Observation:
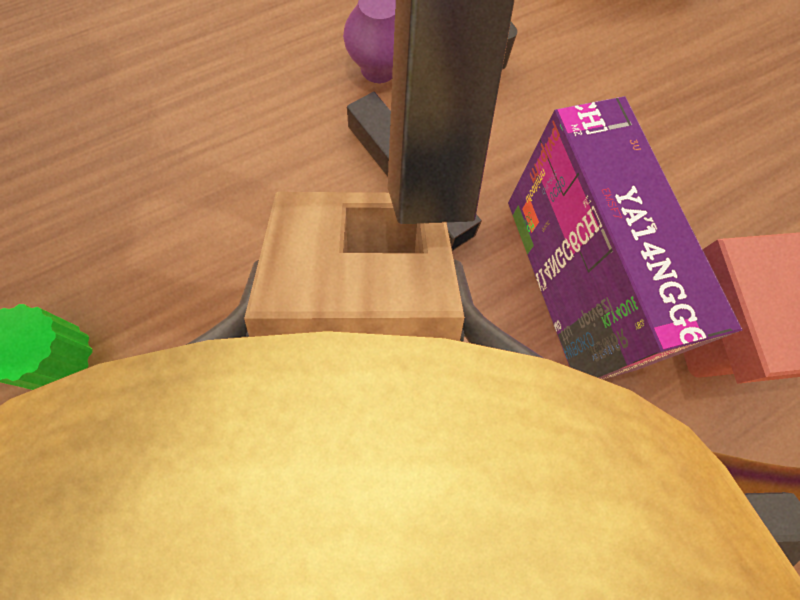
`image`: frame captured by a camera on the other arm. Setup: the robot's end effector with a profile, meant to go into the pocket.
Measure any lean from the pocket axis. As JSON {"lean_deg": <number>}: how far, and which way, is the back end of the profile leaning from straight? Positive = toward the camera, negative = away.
{"lean_deg": -4}
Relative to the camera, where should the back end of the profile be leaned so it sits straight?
Toward the camera
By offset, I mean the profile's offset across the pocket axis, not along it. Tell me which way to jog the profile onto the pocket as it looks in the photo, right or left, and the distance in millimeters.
Left, 9.3 millimeters
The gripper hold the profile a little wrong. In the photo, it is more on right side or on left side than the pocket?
Right side
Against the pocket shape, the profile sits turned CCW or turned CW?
CCW
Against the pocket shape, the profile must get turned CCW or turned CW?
CW
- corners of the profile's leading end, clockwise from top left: [386, 185], [457, 183], [476, 221], [398, 224]
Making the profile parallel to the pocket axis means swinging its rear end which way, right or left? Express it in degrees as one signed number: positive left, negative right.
1
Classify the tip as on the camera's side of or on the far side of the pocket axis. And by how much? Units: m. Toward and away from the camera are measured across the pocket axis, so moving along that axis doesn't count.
0.0034 m to the camera's side
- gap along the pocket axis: 0.0089 m
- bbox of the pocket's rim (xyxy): [342, 204, 424, 251]
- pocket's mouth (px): [382, 226]
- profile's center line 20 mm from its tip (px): [440, 98]
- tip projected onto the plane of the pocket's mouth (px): [426, 238]
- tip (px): [429, 202]
